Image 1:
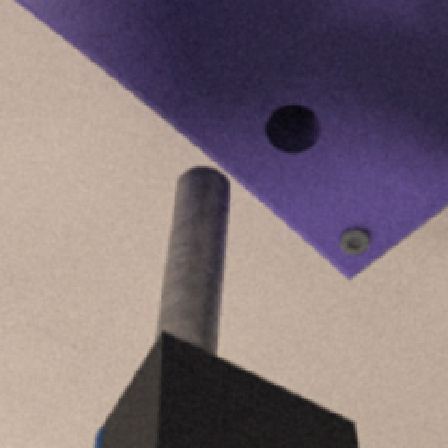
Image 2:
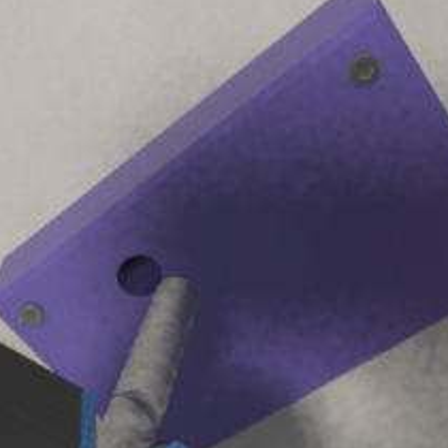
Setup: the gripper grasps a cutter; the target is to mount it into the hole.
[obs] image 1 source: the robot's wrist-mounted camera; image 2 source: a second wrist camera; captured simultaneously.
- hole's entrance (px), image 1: (293, 129)
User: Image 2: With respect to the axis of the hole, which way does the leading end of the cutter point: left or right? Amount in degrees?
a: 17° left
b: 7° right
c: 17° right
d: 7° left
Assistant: b
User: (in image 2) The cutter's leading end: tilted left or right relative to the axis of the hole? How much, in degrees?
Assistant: right, 7°
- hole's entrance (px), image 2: (139, 276)
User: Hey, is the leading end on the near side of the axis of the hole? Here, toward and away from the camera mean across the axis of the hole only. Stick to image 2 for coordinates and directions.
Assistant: yes
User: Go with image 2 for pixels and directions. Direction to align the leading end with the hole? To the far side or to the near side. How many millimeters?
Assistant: far side, 10.4 mm
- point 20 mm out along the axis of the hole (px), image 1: (302, 207)
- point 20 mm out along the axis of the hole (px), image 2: (130, 345)
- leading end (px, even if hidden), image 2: (177, 296)
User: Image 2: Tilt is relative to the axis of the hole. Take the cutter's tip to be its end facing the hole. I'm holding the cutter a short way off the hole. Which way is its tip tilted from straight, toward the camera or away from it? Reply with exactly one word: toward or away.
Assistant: away
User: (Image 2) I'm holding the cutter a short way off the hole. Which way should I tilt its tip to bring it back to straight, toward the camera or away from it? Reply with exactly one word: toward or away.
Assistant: toward
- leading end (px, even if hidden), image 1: (204, 184)
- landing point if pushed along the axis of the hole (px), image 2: (182, 215)
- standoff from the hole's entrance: 24.1 mm
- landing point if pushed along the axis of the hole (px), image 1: (208, 92)
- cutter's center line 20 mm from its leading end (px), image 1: (189, 316)
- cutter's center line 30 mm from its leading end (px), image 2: (130, 427)
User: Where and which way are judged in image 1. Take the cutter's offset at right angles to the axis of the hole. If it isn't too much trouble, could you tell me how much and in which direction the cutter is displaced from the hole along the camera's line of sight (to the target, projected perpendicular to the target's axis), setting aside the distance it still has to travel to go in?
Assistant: 5.5 mm toward the camera
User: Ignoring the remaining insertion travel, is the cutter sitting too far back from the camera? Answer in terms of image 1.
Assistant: No.
